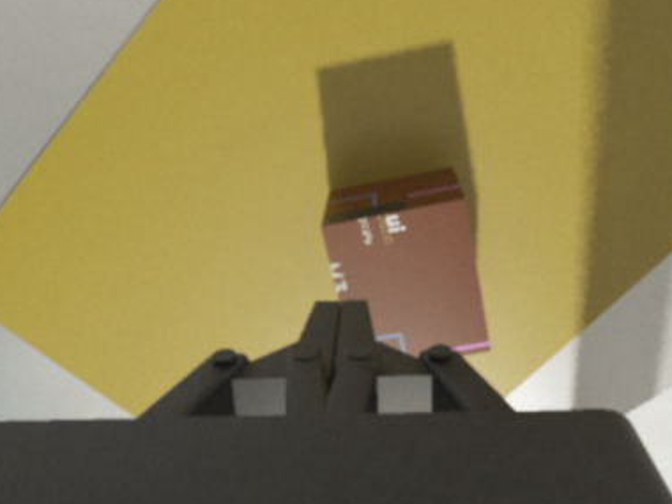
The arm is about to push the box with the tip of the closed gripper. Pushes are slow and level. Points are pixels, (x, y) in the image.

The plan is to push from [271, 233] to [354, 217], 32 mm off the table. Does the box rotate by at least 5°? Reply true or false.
true
